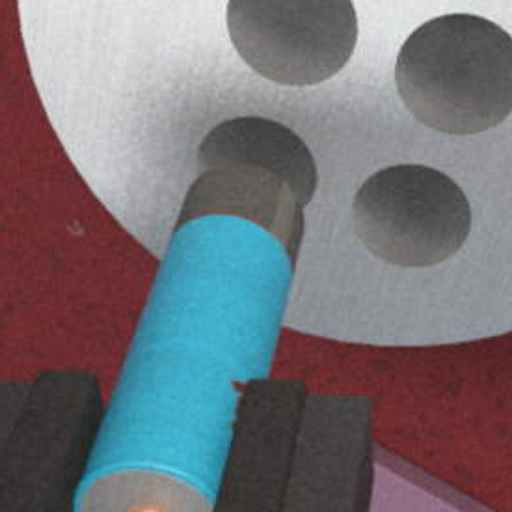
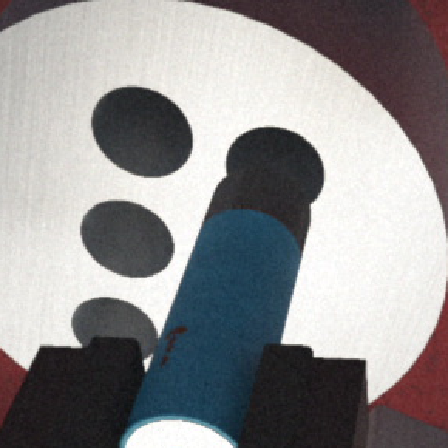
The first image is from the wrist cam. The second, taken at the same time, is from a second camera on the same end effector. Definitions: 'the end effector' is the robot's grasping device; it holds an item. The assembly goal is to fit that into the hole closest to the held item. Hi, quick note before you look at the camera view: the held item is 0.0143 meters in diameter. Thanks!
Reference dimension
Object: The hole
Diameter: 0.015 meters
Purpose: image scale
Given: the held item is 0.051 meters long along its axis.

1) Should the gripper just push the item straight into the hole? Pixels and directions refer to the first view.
Yes. It's lined up and straight, so guide it straight in.
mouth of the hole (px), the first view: [256, 171]
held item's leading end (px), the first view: [244, 215]
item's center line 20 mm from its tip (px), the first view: [213, 319]
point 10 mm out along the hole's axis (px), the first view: [242, 216]
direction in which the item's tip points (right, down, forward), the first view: [0.09, -0.68, 0.72]
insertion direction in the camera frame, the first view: [0.09, -0.68, 0.73]
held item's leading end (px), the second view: [261, 209]
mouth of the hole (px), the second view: [275, 171]
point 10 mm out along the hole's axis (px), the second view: [263, 209]
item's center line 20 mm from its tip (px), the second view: [235, 295]
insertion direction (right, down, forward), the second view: [0.09, -0.69, 0.72]
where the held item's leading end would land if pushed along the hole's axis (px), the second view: [273, 171]
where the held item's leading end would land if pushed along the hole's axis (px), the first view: [258, 171]
